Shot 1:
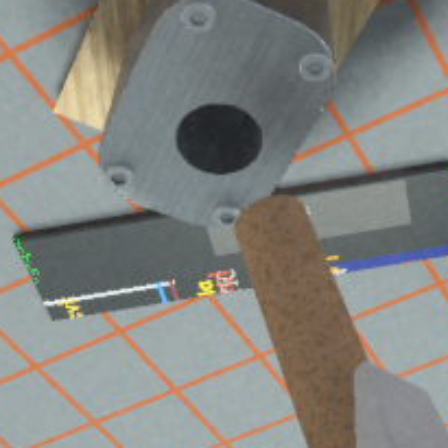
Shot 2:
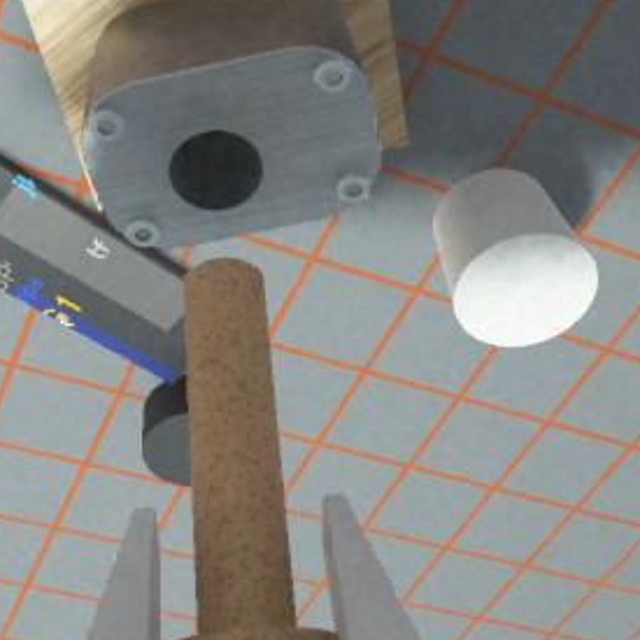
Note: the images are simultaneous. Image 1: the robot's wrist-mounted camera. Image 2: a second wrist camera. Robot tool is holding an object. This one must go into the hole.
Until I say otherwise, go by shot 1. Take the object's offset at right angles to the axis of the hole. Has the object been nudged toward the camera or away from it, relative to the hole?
Away from it
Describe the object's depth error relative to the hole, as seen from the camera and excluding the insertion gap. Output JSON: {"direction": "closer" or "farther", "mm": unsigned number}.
{"direction": "farther", "mm": 5.6}
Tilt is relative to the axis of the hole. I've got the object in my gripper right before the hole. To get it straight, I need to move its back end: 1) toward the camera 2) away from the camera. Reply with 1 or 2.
1
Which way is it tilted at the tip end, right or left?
left
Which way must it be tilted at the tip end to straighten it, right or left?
right
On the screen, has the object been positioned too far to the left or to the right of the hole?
It has been positioned too far to the right.
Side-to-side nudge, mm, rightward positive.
-8.8 mm
